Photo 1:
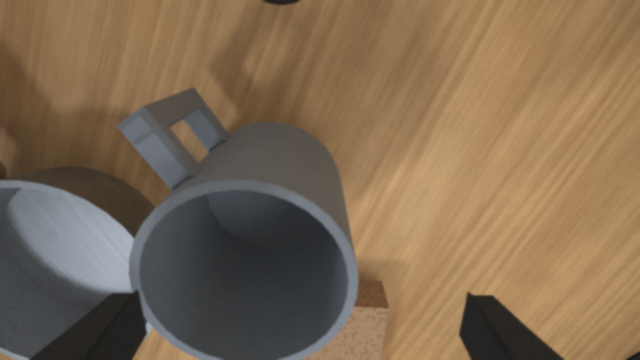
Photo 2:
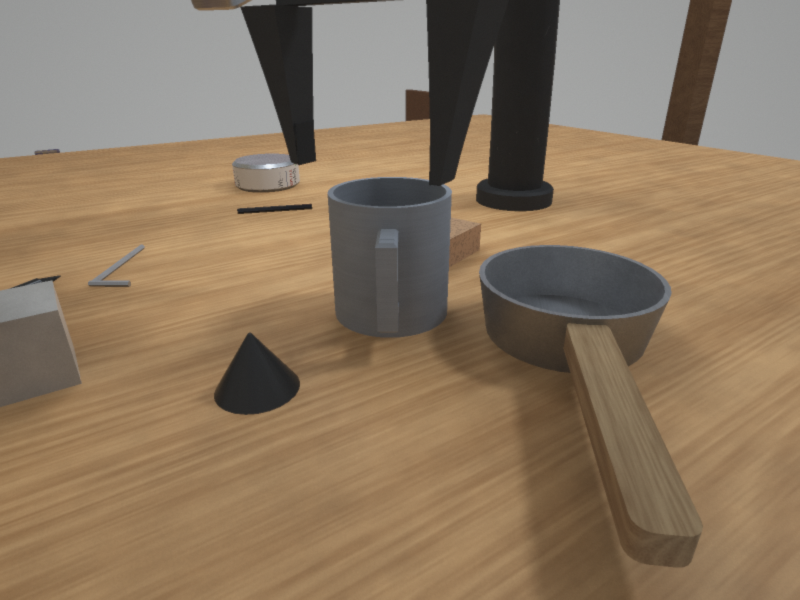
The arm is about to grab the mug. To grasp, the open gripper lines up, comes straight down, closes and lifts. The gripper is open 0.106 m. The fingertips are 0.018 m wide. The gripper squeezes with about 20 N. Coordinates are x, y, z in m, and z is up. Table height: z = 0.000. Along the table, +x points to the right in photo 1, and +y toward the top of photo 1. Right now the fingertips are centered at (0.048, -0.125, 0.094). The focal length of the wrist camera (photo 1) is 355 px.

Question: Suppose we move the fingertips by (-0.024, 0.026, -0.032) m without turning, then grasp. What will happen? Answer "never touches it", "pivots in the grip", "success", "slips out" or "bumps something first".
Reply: success

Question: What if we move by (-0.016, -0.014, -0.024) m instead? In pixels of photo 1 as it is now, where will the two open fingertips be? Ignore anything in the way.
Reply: (137, 298) and (397, 299)

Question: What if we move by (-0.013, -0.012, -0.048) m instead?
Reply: (167, 259) and (393, 261)

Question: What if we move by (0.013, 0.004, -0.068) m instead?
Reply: (229, 209) and (437, 211)

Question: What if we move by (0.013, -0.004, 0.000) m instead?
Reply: (185, 320) and (500, 321)

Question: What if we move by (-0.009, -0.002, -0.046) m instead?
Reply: (170, 244) and (403, 246)

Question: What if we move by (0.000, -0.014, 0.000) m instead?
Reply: (150, 344) and (456, 345)
